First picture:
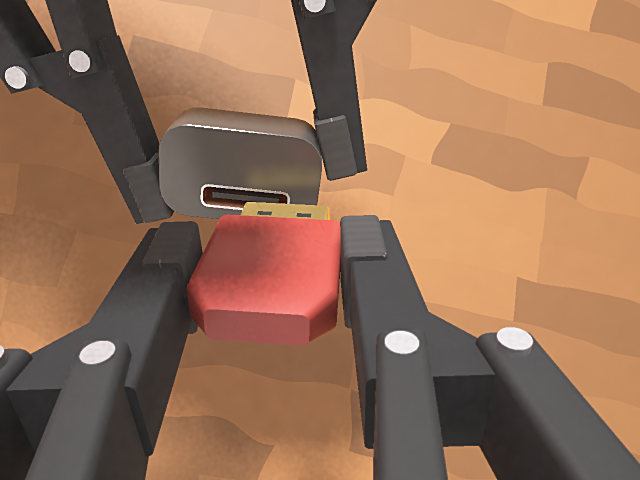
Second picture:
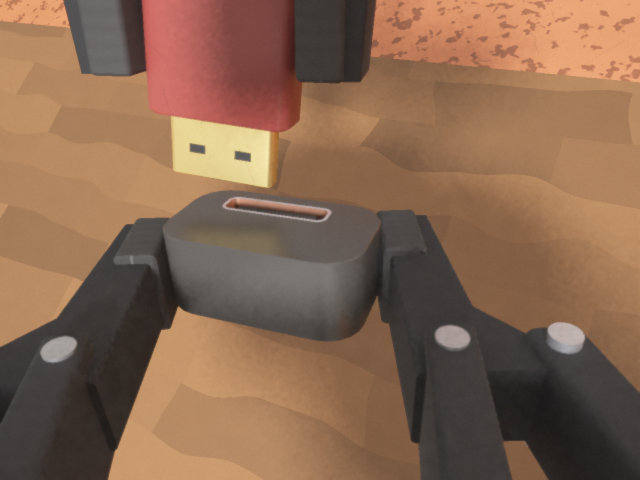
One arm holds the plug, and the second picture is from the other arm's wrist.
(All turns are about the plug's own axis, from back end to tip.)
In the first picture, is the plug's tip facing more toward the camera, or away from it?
Away
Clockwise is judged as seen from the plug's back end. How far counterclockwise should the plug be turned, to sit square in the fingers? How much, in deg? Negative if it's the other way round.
3
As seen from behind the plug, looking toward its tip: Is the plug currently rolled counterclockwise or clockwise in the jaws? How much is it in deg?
3 deg clockwise
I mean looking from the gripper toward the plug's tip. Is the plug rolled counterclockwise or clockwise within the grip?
Clockwise
